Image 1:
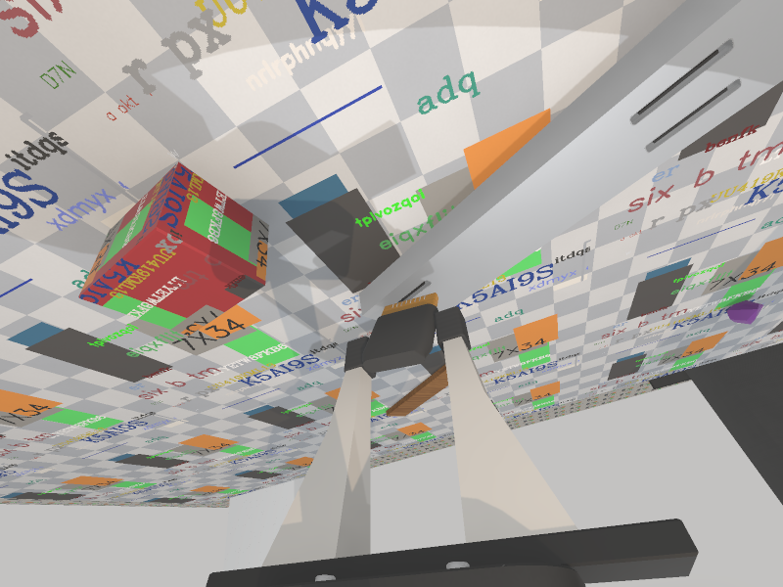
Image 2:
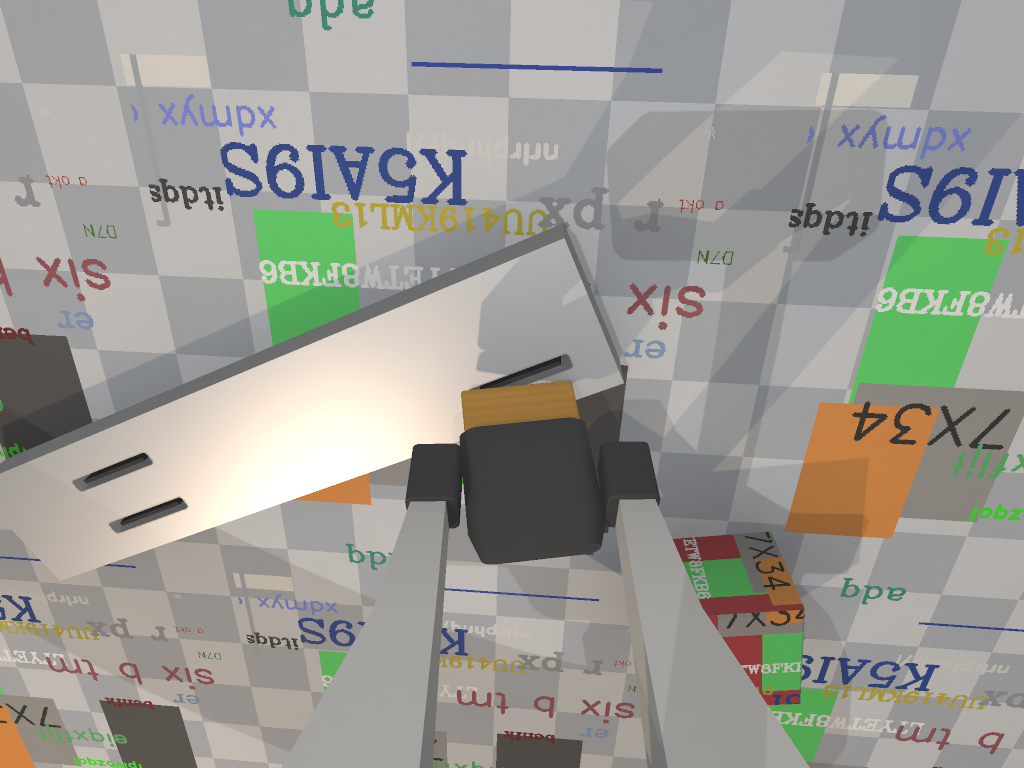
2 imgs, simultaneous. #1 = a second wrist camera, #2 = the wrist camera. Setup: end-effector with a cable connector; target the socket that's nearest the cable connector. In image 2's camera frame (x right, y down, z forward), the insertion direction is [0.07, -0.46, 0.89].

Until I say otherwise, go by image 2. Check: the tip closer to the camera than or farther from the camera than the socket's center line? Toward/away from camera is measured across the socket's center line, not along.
farther

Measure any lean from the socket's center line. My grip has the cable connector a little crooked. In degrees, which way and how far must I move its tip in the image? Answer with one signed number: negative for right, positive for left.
-12.8°

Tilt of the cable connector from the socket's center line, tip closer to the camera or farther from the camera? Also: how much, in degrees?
closer, 27.9°

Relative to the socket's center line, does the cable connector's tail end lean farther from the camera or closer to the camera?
farther

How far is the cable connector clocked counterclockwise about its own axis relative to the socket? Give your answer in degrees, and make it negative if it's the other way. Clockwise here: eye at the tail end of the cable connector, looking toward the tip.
-23.5

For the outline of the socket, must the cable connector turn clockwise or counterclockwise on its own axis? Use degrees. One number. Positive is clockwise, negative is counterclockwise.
-23.5
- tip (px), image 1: (410, 302)
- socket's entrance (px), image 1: (409, 297)
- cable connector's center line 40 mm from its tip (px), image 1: (394, 357)
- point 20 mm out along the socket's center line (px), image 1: (417, 331)
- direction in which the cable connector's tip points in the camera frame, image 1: [0.21, -0.51, 0.83]
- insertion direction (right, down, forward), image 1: [-0.17, -0.79, 0.59]
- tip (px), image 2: (516, 389)
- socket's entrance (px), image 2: (519, 379)
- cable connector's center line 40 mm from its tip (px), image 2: (539, 542)
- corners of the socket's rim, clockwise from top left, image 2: (466, 390), (567, 353), (573, 367), (473, 403)
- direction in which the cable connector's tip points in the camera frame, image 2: [-0.11, -0.82, 0.56]
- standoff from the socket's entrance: 4 mm
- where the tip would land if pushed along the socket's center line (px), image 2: (517, 381)
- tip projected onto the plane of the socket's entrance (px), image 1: (409, 295)

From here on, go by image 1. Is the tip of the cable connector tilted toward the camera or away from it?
away

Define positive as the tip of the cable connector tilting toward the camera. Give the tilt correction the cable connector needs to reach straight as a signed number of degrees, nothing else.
25.9
